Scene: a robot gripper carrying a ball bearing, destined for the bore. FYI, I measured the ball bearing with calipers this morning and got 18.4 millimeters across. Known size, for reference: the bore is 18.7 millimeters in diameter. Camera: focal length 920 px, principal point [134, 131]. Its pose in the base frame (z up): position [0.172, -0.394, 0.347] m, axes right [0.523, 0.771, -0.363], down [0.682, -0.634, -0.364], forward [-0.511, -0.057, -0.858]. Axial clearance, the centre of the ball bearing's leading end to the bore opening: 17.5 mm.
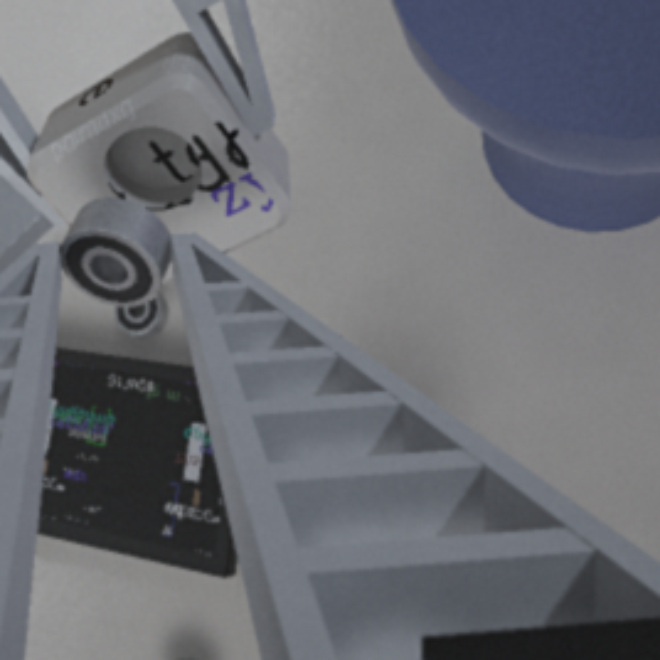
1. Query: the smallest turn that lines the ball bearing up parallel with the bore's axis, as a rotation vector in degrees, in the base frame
[-9, 0, 11]

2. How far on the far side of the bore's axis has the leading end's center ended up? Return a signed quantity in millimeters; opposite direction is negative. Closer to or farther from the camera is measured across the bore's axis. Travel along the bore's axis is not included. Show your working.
Leading end at [123, 237], bore at [152, 169]
Gap along the axis ≈ 17.5 mm
Pushed straight in, it lands at [136, 184]
Its miss has a component of 17.3 px to the far side
Scale that way ≈ 4.4 px/mm
Offset = 17.3 / 4.4 = 3.9 mm
Answer: 3.9

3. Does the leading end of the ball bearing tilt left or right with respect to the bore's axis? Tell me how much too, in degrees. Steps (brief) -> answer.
Leading end at [123, 237]
10 mm back along its center line: [104, 277]
If it were straight, that would be at [115, 272]
The difference has a component of 10.1 px left
At about 5.98 px/mm, that's 10.1 / 5.98 = 1.7 mm
Its tail end leans asin(1.7 / 10) = 10° that way, so its leading end points right
Answer: 10° right

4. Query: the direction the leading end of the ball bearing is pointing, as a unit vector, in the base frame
[-0.62, 0.57, -0.54]

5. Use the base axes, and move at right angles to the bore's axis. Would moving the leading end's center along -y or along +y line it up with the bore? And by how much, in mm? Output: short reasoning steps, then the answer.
Move right ≈ 2.5 mm, along [0.67, 0.62, -0.41]
Move to the far side ≈ -3.9 mm, along [0.23, -0.70, -0.68]
y: 2.5 × 0.62 + -3.9 × -0.7 = 4.3 mm
Answer: 4.3 mm +y

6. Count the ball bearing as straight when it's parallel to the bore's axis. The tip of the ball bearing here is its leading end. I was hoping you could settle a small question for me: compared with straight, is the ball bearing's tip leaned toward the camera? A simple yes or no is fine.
Yes

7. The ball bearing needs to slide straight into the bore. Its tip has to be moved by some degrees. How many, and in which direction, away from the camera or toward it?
10 degrees, away from the camera.

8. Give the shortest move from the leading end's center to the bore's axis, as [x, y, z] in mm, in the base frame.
[0.8, 4.3, 1.6]

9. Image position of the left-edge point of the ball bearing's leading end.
[75, 220]

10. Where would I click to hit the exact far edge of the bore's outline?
[143, 209]

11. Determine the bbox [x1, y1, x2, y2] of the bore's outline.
[103, 127, 201, 210]

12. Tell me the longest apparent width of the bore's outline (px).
98

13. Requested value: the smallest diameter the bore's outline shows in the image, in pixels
82

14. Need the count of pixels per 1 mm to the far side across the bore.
4.4

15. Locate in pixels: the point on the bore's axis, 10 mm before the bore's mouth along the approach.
[146, 198]

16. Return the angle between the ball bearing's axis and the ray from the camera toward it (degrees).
48

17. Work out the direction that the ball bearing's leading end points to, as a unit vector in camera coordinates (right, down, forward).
[0.31, -0.59, 0.74]

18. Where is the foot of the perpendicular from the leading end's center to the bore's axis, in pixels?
[141, 222]
